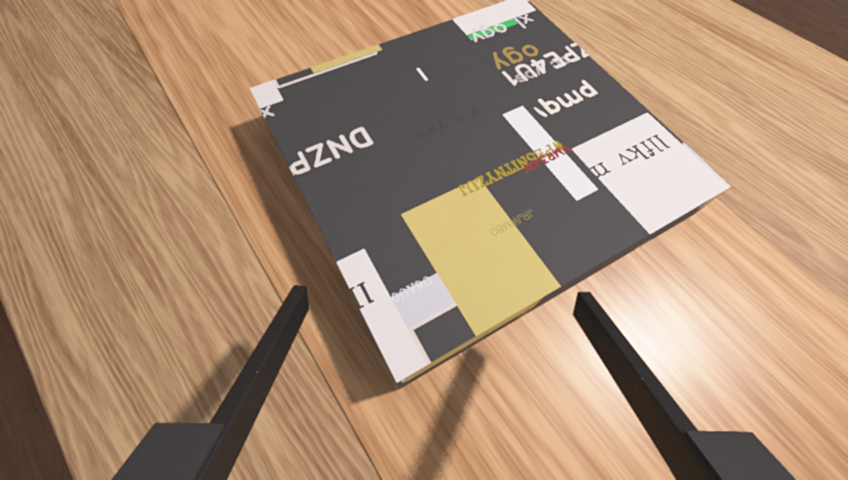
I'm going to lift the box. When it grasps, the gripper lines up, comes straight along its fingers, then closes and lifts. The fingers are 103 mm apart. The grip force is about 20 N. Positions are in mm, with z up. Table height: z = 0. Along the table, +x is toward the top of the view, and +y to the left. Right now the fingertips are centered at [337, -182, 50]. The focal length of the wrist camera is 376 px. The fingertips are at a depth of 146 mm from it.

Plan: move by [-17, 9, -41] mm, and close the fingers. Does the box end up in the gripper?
No

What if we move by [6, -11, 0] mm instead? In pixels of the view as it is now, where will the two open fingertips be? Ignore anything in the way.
[338, 283] and [598, 288]

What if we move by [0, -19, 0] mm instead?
[359, 296] and [622, 302]

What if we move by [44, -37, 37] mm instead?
[405, 144] and [692, 152]

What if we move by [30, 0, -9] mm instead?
[323, 237] and [553, 242]

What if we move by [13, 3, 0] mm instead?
[306, 264] and [560, 270]

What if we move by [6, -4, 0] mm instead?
[322, 280] and [581, 286]

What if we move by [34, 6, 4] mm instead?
[302, 215] and [548, 221]

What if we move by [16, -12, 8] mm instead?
[341, 250] and [605, 256]
